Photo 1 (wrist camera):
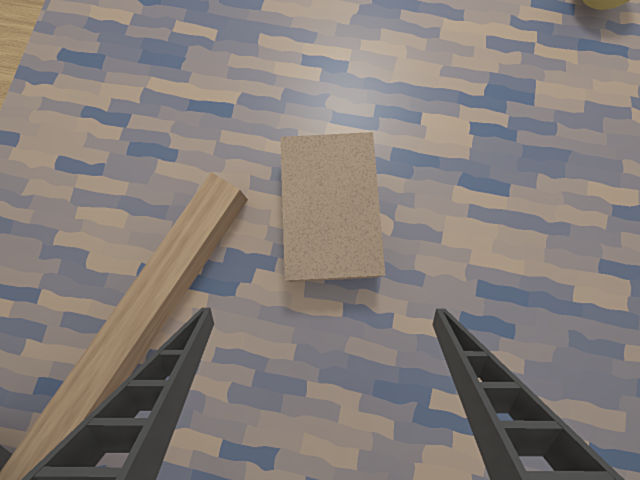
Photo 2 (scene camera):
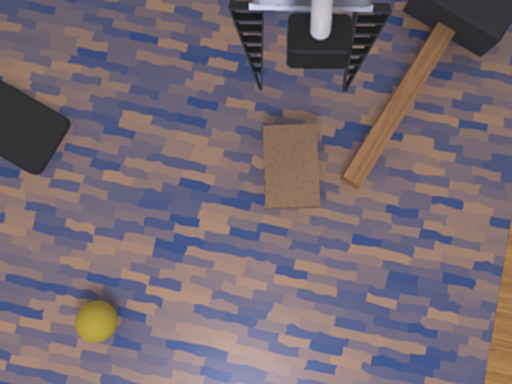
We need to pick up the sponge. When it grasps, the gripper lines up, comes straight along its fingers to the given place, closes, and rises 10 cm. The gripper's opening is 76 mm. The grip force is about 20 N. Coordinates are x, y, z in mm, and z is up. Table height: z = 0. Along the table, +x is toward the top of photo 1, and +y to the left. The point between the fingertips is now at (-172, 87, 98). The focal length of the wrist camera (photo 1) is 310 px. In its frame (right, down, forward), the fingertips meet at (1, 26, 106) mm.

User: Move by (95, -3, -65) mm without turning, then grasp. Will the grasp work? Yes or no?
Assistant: No
